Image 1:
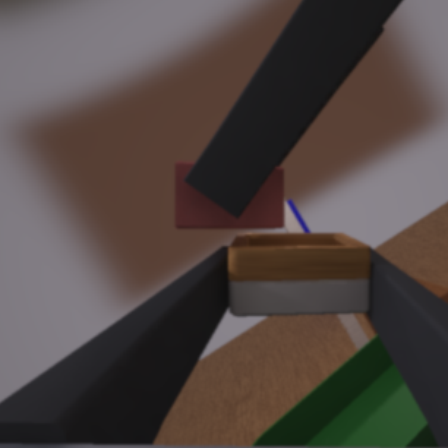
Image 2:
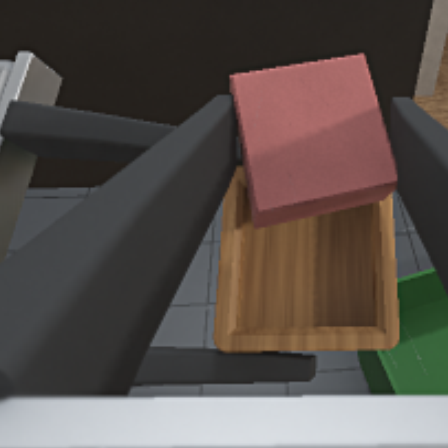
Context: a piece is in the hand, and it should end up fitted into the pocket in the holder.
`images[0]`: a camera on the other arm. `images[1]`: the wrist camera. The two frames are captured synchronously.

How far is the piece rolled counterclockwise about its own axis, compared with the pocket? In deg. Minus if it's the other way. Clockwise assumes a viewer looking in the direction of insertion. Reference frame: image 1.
13.3
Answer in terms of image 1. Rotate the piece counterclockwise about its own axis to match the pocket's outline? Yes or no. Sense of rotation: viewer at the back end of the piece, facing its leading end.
No
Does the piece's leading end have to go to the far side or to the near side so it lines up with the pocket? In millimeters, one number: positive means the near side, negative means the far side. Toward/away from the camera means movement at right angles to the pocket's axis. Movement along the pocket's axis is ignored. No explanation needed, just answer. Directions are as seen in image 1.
-0.7
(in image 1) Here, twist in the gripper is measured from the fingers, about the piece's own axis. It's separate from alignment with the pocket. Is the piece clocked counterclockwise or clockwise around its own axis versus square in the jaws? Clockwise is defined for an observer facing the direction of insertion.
Counterclockwise
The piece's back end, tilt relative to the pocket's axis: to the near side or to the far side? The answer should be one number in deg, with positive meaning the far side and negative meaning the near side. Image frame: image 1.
5.6
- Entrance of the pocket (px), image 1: [295, 239]
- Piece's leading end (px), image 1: [224, 228]
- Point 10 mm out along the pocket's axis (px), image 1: [295, 216]
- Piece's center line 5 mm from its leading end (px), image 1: [224, 217]
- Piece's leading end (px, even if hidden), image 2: [306, 151]
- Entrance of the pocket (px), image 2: [307, 252]
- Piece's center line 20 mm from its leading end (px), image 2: [312, 132]
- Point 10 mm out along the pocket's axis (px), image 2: [307, 247]
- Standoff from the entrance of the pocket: 4.7 mm
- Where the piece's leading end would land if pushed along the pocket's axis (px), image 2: [306, 156]
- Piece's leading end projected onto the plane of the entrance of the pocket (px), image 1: [225, 239]
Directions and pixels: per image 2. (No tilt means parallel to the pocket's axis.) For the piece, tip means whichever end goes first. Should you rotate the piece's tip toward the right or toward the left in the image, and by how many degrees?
Toward the right, 5.6°
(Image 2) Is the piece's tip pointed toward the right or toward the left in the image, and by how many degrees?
Toward the left, 5.6°
